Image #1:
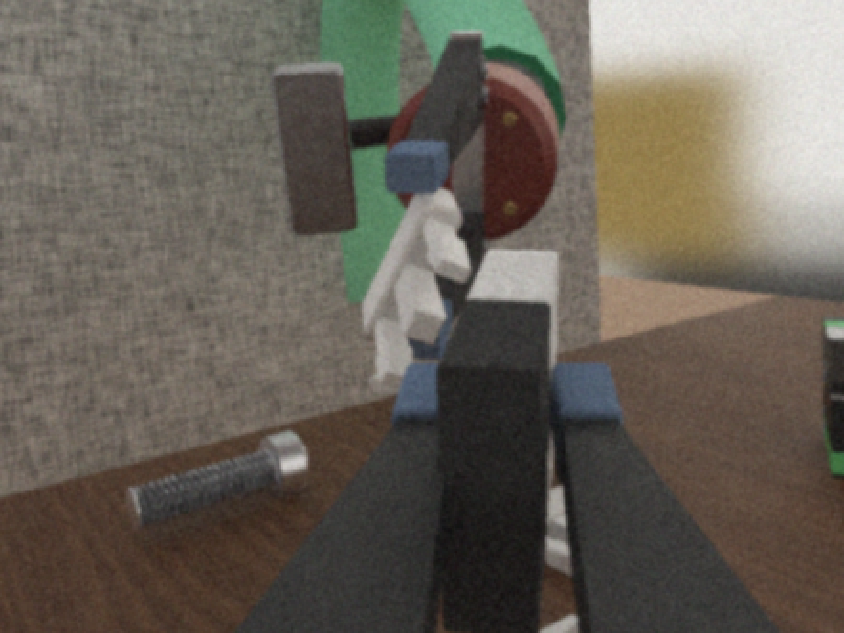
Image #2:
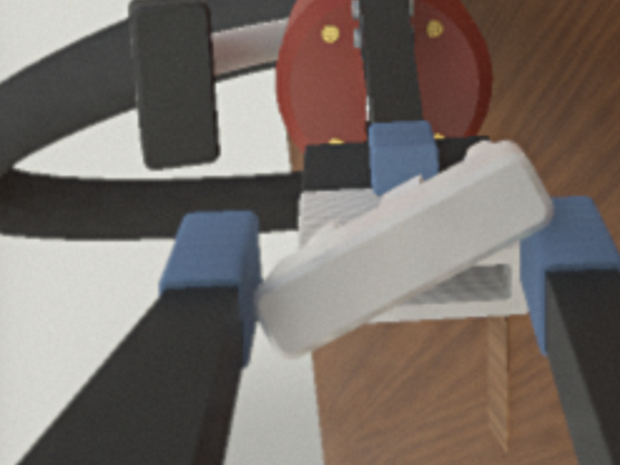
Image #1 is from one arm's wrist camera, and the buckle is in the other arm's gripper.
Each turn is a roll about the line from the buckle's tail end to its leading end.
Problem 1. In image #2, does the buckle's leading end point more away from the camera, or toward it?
Away
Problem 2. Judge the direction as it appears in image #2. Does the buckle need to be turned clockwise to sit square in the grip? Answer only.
Yes
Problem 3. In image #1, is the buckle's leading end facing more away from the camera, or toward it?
Toward
